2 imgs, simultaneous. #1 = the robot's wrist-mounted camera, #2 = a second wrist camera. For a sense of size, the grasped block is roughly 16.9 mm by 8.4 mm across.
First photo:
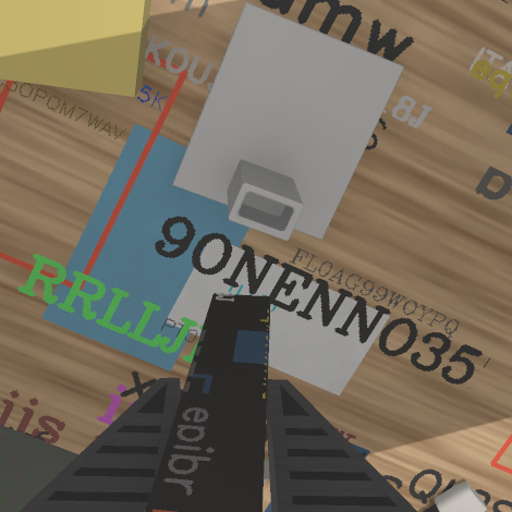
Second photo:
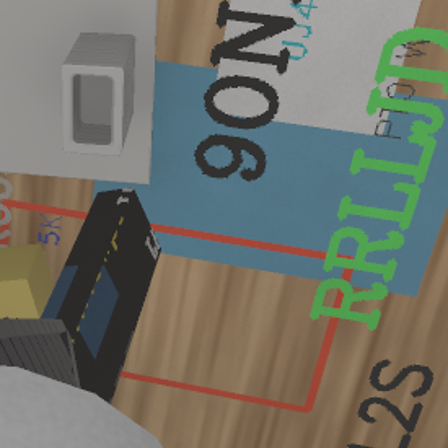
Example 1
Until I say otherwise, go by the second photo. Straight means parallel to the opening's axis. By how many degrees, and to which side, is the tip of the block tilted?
4.5° to the right
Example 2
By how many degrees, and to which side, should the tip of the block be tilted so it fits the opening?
4.5° to the left
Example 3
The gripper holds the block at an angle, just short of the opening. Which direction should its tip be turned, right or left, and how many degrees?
Left, 4.5 degrees
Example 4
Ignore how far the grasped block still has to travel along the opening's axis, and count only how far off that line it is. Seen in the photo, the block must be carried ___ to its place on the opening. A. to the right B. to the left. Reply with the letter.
B
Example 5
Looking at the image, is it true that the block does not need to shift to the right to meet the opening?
Yes
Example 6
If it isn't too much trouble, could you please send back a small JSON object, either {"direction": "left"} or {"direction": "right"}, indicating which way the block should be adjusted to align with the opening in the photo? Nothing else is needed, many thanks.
{"direction": "left"}
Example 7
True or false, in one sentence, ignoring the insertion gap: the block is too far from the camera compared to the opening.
True, it is too far from the camera.
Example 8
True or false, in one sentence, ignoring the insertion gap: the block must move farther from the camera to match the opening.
False, it must not move farther from the camera.
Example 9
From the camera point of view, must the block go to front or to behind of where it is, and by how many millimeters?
To front, 1.9 mm
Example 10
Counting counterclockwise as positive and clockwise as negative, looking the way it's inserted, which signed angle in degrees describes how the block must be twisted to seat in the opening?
-21.0°
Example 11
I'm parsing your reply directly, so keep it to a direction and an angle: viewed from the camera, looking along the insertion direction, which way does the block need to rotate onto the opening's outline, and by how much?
clockwise 21.0°
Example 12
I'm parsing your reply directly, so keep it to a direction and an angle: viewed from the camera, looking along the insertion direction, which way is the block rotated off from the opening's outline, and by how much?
counterclockwise 21.0°
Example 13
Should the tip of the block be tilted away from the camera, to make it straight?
Yes
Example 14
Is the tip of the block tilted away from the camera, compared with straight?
No
